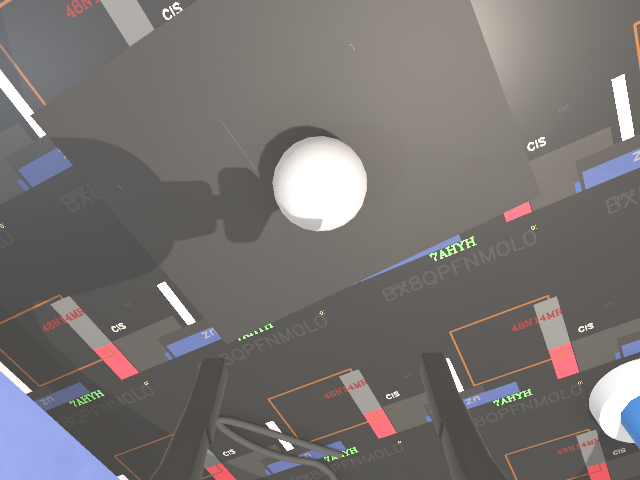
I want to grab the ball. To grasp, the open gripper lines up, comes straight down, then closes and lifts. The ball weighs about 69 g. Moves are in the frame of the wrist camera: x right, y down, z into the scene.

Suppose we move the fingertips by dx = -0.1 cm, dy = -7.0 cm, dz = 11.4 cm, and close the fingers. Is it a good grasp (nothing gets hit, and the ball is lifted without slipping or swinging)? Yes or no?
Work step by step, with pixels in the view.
Open fingertips: (263, 200) and (376, 197)
Their height above the table: 4.9 cm
Way in: clear.
The fingers overlap it by 1.1 cm from their tips.
They meet a corner or a slope.
That's too steep for friction to hold.
Answer: No
